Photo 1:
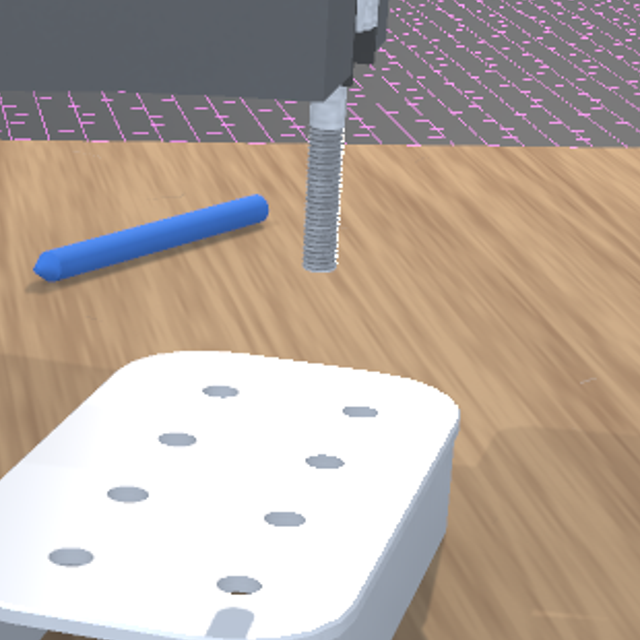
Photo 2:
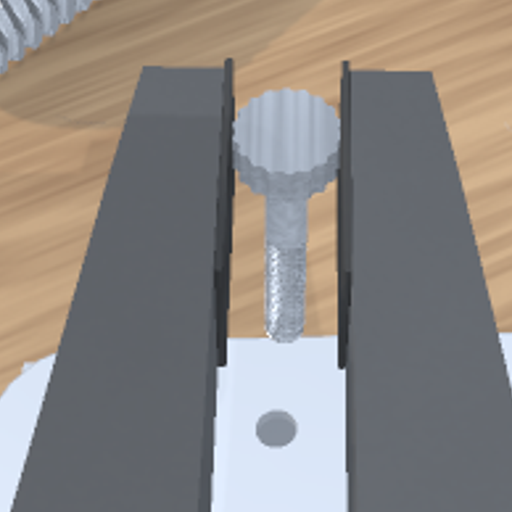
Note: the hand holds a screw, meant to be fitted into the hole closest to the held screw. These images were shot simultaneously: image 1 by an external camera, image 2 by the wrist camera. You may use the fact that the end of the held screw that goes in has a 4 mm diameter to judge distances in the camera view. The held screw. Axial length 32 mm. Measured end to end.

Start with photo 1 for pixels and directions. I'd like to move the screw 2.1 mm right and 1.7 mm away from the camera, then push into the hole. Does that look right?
No. Tilt the screw's top 3° away from the camera, pivoting on its leading end. Then make that move, and guide it straight in.

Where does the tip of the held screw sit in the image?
[319, 267]

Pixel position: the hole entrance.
[325, 462]

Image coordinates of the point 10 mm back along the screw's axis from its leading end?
[323, 181]

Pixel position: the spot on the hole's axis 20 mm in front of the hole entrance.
[336, 298]

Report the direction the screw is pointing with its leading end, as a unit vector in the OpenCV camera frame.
[-0.05, 0.92, 0.39]

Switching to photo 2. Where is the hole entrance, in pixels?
[276, 428]

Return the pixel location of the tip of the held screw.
[284, 327]

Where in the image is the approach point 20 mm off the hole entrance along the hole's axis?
[266, 334]

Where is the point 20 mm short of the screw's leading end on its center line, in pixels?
[286, 211]

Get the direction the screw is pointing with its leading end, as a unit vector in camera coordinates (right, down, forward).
[-0.02, 0.67, 0.74]

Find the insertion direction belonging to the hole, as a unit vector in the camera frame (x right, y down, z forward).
[0.03, 0.67, 0.75]

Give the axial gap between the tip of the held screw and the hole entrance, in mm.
24.0

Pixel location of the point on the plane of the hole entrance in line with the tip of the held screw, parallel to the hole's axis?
[295, 442]

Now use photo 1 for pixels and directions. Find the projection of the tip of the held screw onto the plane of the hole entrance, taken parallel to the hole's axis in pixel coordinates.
[306, 466]

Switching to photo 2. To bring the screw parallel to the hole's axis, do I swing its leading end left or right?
right

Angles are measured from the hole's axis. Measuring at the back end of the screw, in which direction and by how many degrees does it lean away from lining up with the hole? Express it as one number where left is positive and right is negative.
-3°
